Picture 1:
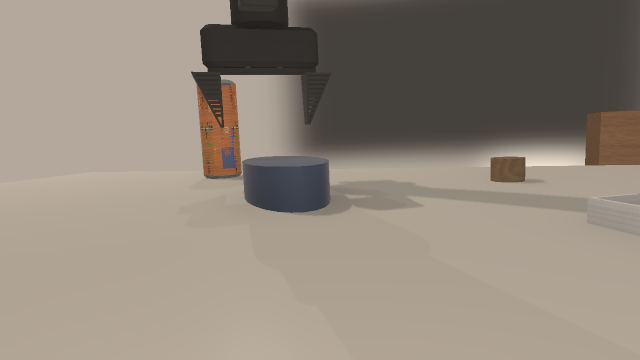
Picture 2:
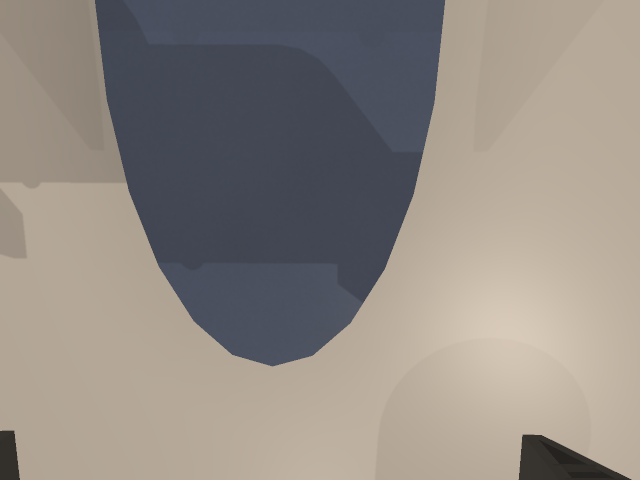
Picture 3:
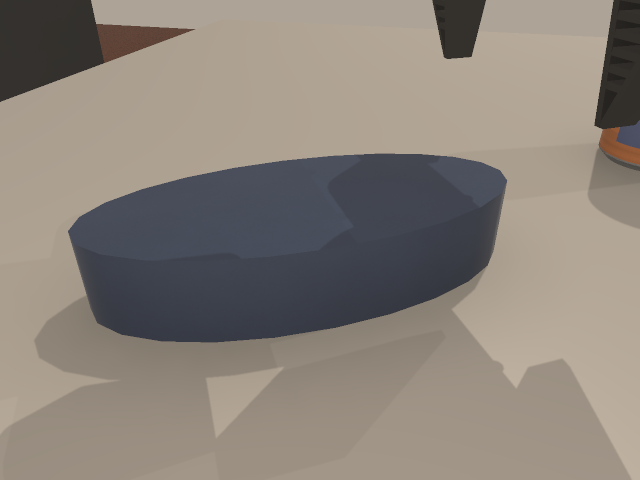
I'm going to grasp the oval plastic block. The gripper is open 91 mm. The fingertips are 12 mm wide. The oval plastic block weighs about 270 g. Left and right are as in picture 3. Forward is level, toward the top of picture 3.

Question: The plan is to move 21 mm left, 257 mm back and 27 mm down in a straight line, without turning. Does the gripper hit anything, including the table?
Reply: No.
